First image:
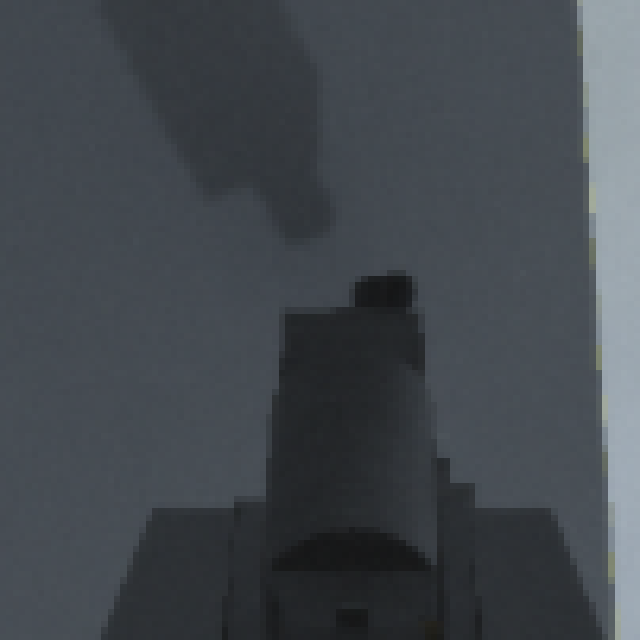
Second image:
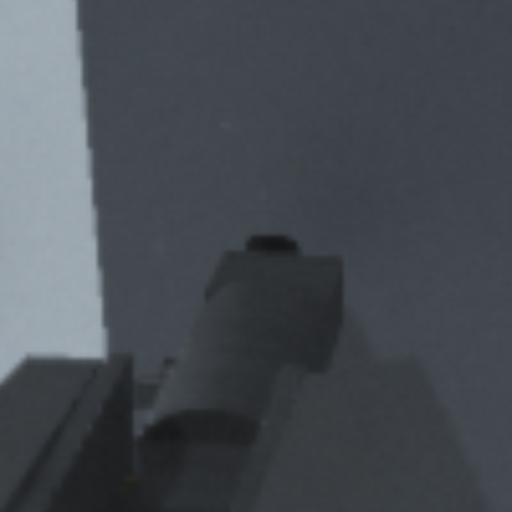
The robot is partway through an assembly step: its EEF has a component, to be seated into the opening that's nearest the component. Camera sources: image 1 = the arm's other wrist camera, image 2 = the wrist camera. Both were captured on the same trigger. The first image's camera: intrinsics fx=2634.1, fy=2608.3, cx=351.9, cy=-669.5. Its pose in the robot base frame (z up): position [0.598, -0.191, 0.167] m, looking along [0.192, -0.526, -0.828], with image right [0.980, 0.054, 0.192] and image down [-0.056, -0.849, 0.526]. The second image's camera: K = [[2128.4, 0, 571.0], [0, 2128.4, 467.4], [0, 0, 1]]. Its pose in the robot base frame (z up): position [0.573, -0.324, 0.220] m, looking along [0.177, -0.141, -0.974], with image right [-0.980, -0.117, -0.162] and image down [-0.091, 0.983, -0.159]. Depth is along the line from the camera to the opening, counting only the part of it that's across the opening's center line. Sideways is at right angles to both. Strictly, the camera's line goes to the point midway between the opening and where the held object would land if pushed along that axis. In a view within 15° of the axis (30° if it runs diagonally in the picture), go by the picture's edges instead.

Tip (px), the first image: (352, 324)
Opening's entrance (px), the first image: (383, 295)
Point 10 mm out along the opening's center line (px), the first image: (410, 339)
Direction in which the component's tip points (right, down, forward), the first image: [0.00, 0.00, 1.00]
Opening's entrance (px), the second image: (272, 251)
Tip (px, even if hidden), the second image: (291, 269)
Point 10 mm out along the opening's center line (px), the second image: (236, 286)
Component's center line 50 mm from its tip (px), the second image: (200, 497)
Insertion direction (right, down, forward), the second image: [0.20, -0.40, 0.89]
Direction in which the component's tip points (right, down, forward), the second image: [0.01, -0.40, 0.92]
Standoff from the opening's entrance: 4.9 mm
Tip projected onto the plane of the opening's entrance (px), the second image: (308, 252)
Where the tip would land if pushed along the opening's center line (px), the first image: (340, 303)
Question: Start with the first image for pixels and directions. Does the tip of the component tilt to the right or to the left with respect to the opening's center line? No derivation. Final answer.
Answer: Right
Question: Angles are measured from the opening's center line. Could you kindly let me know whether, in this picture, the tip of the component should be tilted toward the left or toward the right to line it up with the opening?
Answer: The tip should be tilted toward the left.
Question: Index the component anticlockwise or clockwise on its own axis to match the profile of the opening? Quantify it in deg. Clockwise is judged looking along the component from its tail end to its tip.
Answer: Anticlockwise, 3 deg
